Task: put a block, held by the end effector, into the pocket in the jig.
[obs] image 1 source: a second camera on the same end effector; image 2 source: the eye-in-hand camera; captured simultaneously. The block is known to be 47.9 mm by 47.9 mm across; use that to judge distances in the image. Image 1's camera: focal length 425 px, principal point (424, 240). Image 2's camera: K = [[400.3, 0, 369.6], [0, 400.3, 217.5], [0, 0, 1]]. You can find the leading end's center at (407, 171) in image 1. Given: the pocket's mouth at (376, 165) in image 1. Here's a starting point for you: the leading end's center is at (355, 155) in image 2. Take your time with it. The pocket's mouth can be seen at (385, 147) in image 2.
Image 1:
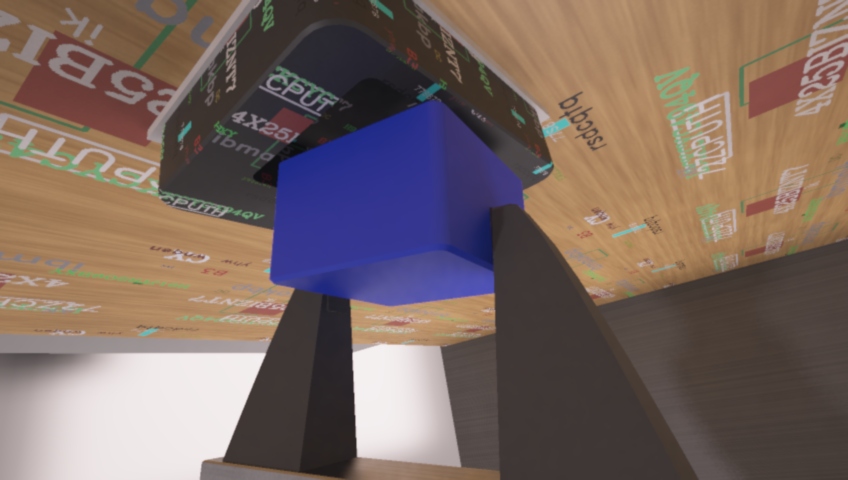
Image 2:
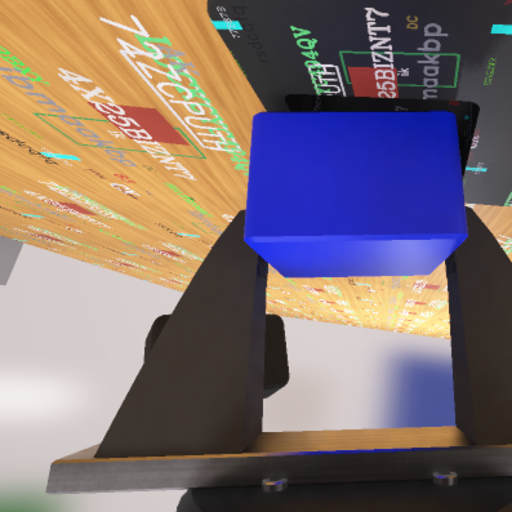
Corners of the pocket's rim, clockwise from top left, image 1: (248, 179), (368, 73), (495, 152), (380, 218)
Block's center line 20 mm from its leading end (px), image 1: (408, 243)
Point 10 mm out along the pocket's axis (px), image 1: (380, 197)
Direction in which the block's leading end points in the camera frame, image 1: [-0.02, -0.95, 0.30]
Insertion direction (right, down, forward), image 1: [-0.16, -0.91, 0.37]
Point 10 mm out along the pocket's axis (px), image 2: (381, 178)
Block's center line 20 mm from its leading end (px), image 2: (356, 222)
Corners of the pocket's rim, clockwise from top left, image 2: (281, 93), (481, 101), (461, 187), (324, 176)
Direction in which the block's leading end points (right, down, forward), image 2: [-0.02, -0.95, 0.30]
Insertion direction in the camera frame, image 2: [0.13, -0.94, 0.32]
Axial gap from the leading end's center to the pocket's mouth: 0.5 cm
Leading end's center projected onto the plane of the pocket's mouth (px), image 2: (358, 140)
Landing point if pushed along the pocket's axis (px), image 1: (404, 156)

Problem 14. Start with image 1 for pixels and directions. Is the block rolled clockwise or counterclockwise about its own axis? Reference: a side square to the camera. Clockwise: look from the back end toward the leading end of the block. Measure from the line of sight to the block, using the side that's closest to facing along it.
Counterclockwise

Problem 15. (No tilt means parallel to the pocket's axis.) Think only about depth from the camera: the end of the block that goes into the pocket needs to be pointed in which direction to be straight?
Away from the camera

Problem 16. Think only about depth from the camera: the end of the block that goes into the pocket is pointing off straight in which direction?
Toward the camera

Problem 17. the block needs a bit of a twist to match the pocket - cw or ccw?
ccw

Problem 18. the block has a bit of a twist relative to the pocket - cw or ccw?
cw

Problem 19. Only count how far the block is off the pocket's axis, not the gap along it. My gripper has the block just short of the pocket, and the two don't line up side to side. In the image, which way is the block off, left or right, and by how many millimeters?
Right, 8 mm

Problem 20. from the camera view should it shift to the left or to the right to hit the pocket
to the left

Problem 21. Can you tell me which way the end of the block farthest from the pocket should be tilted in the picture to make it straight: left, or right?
Right

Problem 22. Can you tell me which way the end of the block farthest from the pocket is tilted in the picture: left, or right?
Left

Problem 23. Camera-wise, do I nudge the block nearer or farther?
farther

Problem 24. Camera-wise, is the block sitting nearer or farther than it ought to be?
nearer

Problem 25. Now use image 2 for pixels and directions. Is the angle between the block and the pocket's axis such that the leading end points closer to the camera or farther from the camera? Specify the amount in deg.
0°

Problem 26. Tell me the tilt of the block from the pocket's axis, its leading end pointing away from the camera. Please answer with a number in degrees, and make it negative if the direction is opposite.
0
